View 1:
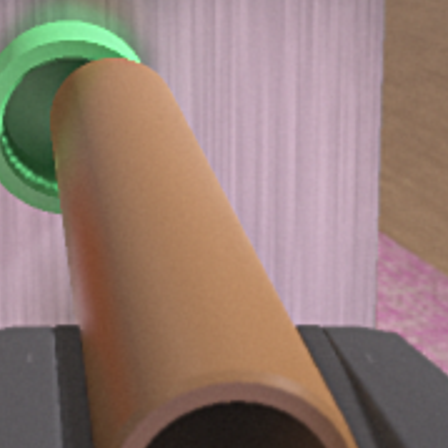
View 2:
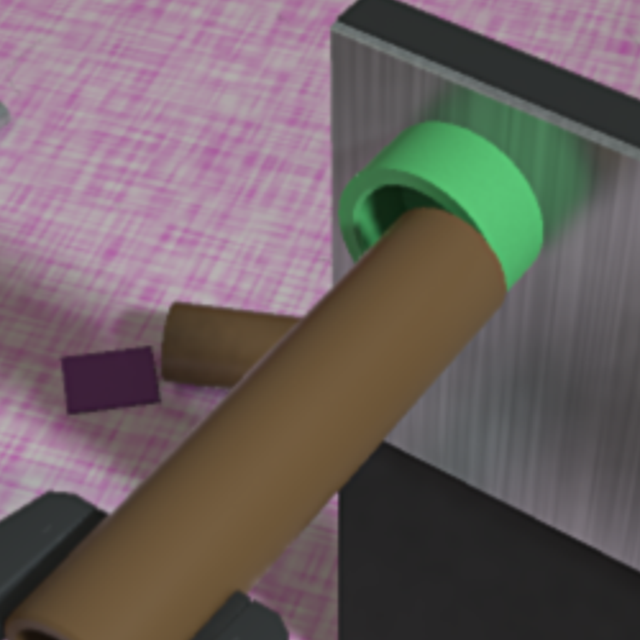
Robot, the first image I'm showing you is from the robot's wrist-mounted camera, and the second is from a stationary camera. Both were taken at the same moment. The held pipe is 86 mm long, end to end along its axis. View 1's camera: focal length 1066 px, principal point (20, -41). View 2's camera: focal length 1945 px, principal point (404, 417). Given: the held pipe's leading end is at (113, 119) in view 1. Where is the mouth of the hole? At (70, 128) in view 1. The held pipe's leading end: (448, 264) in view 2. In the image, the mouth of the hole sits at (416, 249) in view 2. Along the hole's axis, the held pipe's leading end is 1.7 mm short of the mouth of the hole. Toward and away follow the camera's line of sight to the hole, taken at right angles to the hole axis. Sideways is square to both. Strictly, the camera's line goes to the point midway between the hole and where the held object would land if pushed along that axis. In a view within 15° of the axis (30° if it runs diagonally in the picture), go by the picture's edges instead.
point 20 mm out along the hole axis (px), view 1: (78, 176)
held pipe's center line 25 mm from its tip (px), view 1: (133, 182)
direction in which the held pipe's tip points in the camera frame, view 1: [-0.01, -0.17, 0.99]
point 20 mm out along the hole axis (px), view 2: (339, 329)
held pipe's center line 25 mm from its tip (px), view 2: (351, 368)
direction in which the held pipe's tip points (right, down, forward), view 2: [0.54, -0.62, 0.57]
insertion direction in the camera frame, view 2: [0.55, -0.61, 0.57]
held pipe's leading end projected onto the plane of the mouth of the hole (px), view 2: (454, 258)
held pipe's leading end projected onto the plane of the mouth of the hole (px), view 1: (112, 116)

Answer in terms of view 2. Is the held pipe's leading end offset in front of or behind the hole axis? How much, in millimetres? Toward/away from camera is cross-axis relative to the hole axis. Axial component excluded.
4.6 mm in front

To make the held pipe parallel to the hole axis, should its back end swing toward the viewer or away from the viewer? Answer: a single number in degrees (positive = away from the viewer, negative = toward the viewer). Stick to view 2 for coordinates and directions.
0
